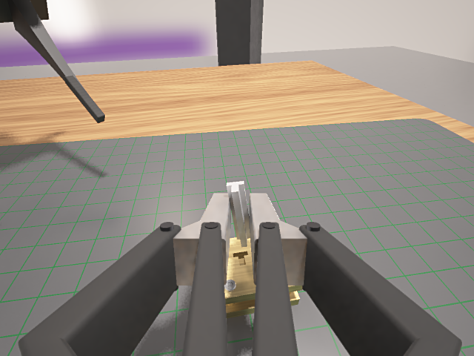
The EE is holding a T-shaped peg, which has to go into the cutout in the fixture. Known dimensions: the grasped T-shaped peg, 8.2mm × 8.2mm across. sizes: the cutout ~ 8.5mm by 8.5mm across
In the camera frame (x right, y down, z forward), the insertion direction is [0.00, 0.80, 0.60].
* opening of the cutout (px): [241, 258]
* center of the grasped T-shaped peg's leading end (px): [244, 241]
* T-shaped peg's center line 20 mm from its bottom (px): [239, 211]
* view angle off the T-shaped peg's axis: 45°
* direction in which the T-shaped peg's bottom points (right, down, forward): [0.13, 0.85, 0.51]
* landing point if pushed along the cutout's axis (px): [244, 254]

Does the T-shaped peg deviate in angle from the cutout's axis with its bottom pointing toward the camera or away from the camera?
toward

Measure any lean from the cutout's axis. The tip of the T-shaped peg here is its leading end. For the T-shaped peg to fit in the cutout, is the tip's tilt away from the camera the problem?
No

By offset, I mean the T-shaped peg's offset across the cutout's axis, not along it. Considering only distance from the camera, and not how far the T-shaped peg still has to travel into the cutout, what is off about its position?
It is too far from the camera

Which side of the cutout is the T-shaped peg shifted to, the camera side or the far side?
The far side, 3 mm.

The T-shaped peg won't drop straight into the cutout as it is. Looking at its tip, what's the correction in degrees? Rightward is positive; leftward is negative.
-8°

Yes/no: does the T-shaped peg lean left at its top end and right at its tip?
yes

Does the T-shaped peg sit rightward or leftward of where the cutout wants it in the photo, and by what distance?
Rightward, 2 mm
